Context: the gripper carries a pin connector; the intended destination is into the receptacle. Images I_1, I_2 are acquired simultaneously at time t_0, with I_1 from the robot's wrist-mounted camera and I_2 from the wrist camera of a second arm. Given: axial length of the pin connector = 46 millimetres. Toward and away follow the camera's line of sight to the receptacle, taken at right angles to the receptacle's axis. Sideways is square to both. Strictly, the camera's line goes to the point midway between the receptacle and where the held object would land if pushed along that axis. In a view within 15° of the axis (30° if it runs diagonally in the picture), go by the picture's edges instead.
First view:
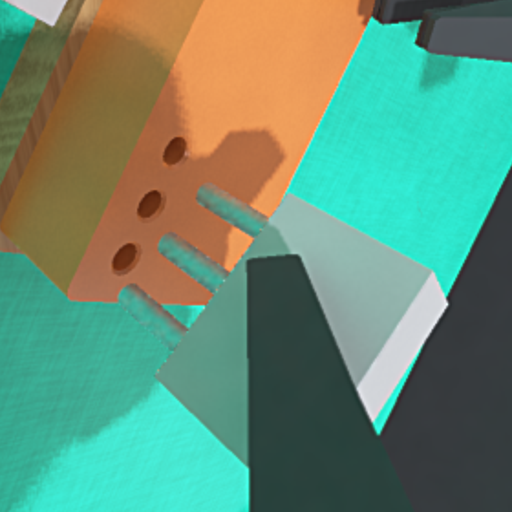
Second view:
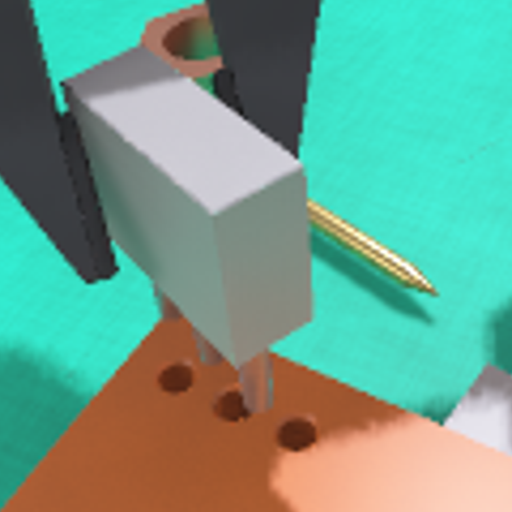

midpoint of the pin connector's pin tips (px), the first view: [167, 242]
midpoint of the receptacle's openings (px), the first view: [151, 205]
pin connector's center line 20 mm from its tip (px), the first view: [243, 298]
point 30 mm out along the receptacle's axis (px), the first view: [264, 286]
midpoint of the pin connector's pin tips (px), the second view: [213, 353]
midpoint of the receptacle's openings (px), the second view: [234, 402]
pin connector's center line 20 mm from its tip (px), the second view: [197, 263]
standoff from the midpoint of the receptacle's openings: 0.0087 m
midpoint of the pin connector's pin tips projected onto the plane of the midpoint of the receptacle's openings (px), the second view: [221, 387]
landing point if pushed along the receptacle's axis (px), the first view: [138, 221]
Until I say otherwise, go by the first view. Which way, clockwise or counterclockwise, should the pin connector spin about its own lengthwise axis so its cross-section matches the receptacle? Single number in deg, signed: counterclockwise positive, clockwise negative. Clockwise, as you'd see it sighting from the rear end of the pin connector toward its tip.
+21
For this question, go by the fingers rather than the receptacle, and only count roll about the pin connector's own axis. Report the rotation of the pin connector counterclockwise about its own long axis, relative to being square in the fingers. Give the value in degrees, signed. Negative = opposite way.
+22
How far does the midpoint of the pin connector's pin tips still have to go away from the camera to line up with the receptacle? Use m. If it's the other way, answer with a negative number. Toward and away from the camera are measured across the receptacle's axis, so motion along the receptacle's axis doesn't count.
+0.0006
